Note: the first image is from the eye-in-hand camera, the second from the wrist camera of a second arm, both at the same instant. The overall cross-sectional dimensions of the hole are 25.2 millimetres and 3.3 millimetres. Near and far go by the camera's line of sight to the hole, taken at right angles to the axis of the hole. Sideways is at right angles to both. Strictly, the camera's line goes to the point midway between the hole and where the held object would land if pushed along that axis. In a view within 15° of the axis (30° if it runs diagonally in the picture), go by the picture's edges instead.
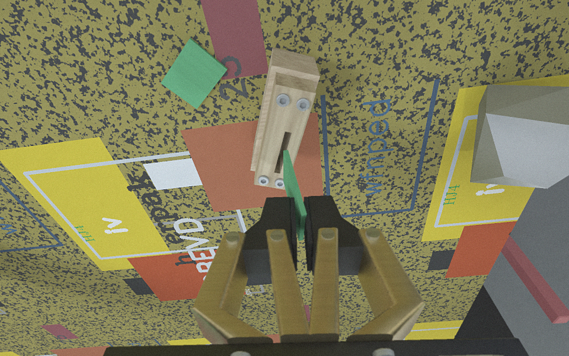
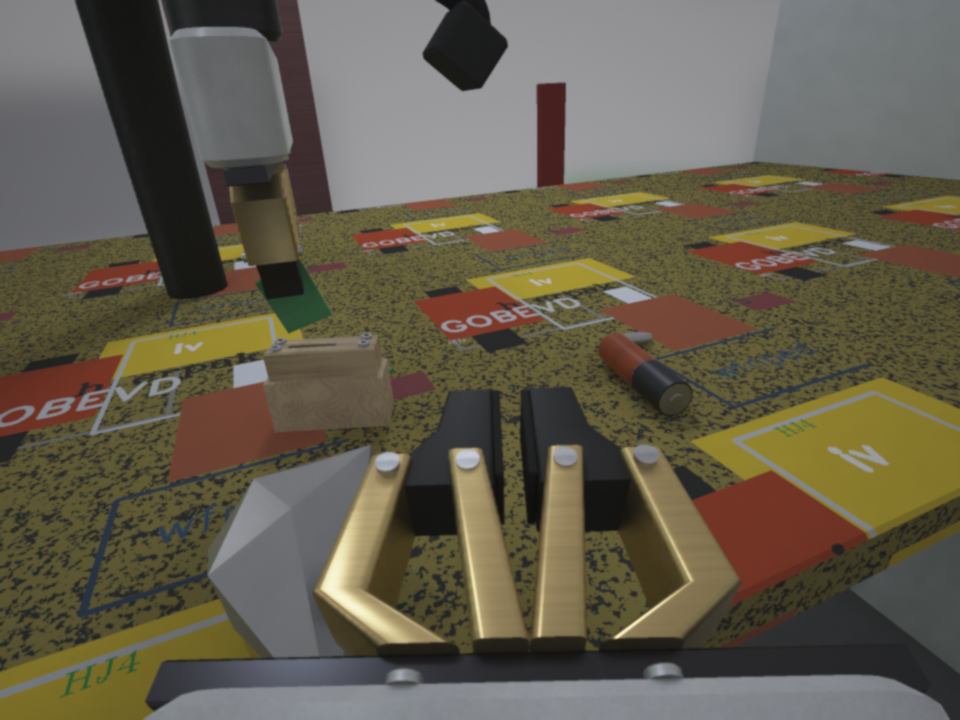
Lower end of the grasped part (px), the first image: (285, 166)
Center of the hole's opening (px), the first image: (282, 153)
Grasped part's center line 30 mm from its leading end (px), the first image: (301, 224)
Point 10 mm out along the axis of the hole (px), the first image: (282, 165)
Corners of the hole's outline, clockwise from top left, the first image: (284, 131), (291, 132), (280, 173), (274, 172)
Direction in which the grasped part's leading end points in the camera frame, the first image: [-0.21, -0.81, 0.55]
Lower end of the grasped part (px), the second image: (310, 323)
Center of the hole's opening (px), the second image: (312, 345)
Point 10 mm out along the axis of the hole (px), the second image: (308, 328)
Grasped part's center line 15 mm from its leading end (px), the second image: (296, 300)
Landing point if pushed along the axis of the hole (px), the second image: (315, 346)
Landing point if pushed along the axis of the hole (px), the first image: (285, 151)

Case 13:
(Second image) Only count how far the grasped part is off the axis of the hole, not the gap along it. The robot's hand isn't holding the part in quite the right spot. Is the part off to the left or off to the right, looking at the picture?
It's off to the right.

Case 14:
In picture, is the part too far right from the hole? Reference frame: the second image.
Yes

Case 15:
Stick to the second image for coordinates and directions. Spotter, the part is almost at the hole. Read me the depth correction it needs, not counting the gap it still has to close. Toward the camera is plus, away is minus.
-1 mm

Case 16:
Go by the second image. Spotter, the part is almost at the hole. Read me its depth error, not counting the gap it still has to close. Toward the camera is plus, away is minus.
+1 mm

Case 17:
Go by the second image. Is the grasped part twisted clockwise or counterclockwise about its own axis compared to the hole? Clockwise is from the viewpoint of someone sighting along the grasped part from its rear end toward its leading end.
Counterclockwise

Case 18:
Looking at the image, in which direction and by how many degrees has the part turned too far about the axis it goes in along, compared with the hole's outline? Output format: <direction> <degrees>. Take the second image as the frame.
counterclockwise 15

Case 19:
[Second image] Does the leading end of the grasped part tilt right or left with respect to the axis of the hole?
Right

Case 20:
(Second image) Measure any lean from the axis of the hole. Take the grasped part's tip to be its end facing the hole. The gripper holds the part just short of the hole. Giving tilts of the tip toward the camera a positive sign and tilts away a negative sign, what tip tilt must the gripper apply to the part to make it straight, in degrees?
+10°

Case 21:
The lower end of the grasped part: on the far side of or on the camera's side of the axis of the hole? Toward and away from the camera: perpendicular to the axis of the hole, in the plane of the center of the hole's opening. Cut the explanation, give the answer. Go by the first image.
Camera's side

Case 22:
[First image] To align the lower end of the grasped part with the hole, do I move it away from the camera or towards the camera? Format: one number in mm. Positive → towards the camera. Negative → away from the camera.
-2
